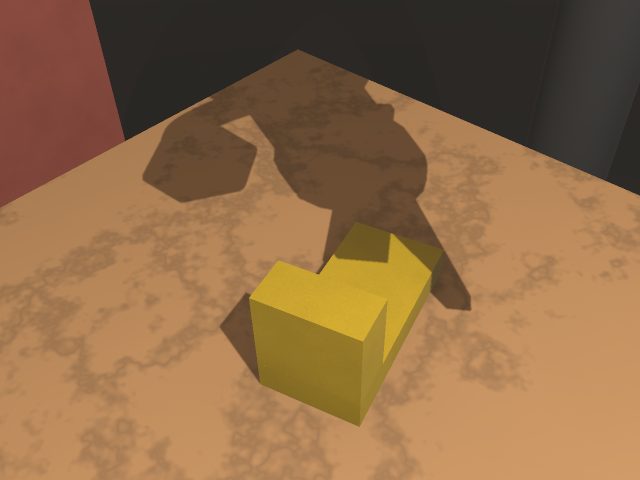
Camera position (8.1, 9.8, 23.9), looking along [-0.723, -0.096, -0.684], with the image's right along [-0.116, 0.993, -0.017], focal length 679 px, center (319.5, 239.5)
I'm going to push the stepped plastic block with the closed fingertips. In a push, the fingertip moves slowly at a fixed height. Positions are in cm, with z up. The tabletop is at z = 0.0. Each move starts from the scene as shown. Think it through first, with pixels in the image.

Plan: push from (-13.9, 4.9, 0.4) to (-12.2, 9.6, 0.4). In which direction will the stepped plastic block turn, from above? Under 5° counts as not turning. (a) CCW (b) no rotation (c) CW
Center of mass: (344, 319)
Path: (281, 277) to (378, 312)
Looking along the push, its line passes 2.1 cm left of the center of mass.
Pushing on the left turns it clockwise.
Answer: c

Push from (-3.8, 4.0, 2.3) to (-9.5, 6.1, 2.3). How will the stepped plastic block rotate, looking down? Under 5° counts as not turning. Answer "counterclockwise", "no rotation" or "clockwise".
Center of mass: (344, 319)
Path: (207, 446) to (290, 325)
Looking along the push, its line passes 1.7 cm left of the center of mass.
Pushing on the left turns it clockwise.
Answer: clockwise

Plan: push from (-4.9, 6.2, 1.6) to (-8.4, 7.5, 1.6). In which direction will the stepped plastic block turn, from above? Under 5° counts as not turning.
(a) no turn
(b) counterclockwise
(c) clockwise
Center of mass: (344, 319)
Path: (275, 435) to (320, 361)
The line of the push goes through the center of mass.
That leaves almost no lever to turn it.
Answer: a
